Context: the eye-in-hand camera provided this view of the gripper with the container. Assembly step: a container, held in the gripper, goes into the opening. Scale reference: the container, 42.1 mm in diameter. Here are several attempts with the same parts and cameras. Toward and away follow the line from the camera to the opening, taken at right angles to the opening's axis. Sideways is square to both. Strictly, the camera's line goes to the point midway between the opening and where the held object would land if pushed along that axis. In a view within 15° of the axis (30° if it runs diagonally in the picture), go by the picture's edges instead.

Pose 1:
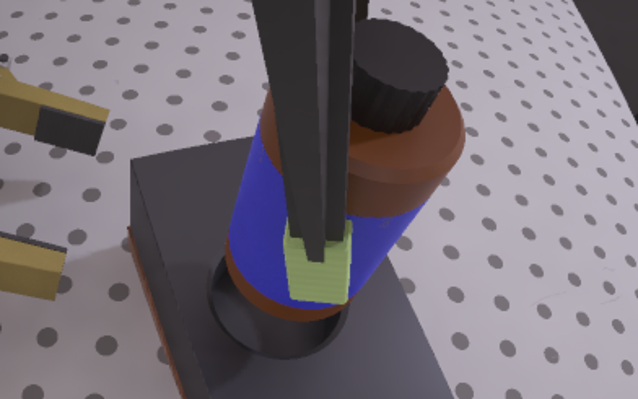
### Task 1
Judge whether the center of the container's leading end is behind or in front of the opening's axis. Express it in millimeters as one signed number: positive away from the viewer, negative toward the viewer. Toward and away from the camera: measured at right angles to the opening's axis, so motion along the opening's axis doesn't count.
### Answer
0.0
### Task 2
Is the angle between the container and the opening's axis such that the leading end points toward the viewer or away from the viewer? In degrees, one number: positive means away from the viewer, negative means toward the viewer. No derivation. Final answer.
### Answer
0
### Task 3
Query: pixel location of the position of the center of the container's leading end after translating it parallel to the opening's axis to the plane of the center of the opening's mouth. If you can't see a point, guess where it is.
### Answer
[279, 290]

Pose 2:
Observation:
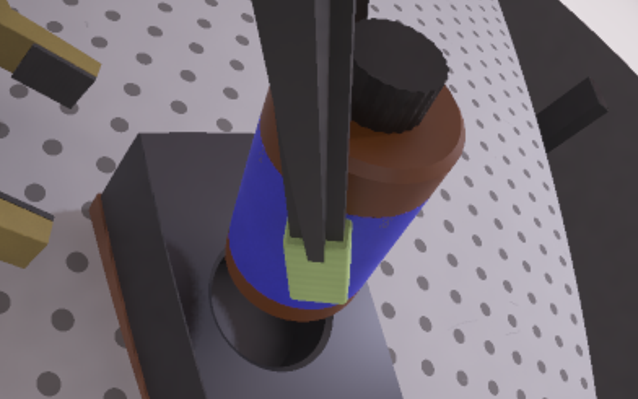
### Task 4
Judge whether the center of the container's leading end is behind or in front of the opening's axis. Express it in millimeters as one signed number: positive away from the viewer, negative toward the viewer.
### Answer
-3.2
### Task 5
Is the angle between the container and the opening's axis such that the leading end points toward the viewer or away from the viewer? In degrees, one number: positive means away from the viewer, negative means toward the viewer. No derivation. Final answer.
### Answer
12
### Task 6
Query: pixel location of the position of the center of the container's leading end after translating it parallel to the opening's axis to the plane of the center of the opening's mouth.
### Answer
[255, 284]

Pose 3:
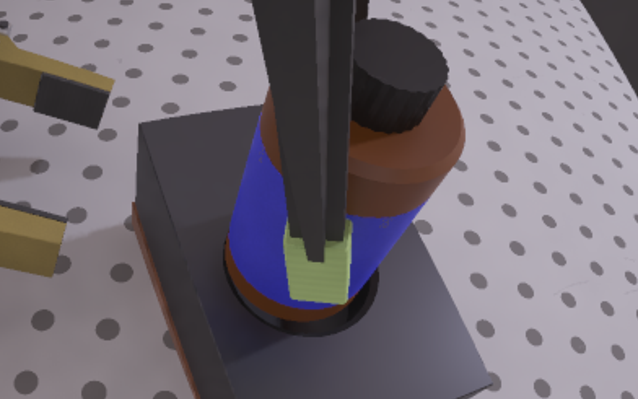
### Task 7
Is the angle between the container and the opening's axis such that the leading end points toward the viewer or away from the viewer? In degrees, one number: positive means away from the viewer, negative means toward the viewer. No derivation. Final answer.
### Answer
1
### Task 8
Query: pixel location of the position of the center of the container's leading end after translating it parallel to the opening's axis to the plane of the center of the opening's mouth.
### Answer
[293, 260]

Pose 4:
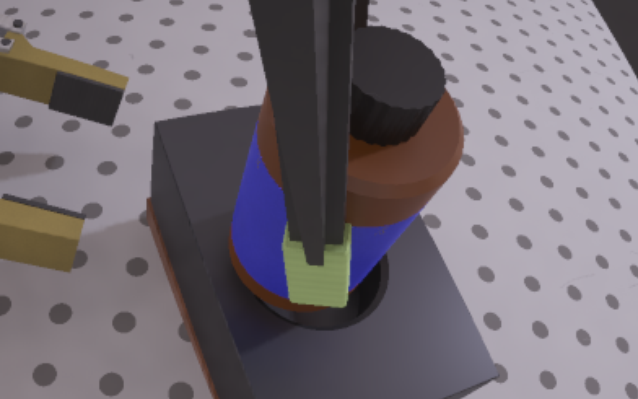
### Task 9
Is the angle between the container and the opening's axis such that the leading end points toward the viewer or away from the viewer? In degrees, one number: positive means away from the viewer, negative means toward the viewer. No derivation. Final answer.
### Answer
5
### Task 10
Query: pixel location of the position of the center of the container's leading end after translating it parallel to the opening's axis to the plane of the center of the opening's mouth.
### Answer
[294, 254]

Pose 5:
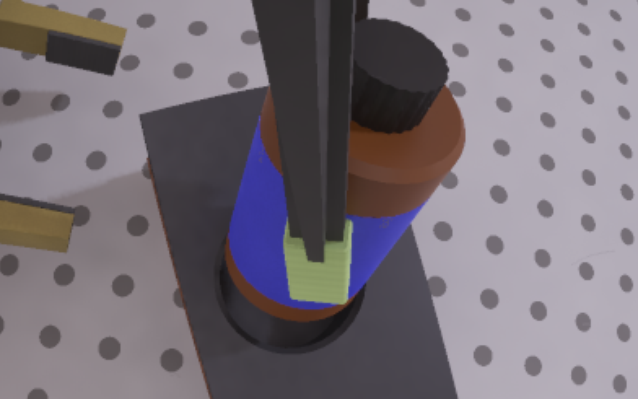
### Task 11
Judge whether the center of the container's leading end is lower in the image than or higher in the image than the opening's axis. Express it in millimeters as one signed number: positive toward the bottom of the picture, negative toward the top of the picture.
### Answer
-4.2
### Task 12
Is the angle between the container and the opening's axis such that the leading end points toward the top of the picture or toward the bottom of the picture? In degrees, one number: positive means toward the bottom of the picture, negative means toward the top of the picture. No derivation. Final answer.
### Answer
20
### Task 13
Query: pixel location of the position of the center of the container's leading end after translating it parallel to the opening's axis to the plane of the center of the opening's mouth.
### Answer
[289, 263]

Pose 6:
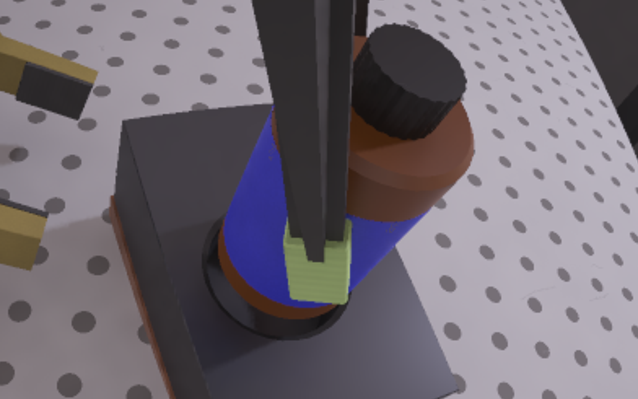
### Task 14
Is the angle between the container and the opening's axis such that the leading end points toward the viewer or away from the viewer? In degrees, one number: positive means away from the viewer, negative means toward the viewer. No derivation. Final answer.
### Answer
0
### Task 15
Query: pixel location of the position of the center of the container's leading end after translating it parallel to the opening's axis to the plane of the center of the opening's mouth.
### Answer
[279, 266]

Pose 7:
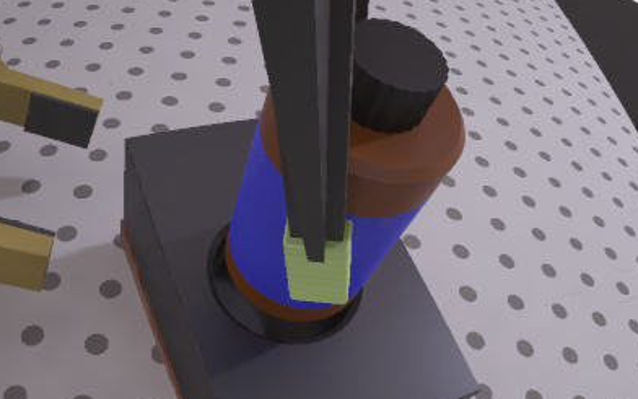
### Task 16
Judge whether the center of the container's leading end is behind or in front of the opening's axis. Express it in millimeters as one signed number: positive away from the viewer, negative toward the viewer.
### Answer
2.5
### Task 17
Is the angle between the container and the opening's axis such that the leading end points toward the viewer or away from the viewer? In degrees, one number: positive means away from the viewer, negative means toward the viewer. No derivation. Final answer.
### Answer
4
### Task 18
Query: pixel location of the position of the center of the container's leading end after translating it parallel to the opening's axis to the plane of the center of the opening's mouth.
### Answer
[291, 266]

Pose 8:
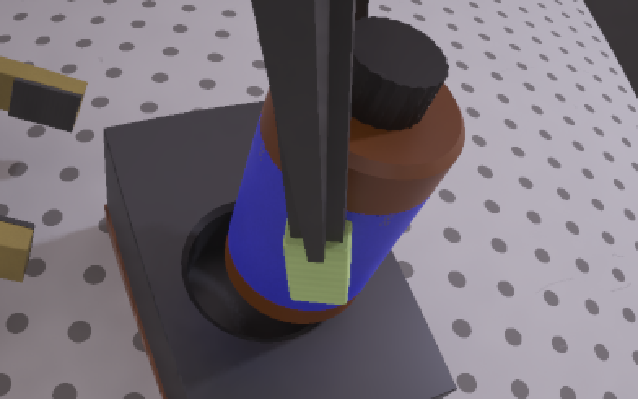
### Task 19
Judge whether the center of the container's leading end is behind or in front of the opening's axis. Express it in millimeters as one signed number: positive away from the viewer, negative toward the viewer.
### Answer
3.8
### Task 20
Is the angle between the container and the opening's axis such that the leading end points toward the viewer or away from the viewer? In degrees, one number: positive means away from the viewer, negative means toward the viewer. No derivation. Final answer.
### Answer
-1
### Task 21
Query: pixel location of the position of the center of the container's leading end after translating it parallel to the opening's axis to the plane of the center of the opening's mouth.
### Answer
[291, 267]
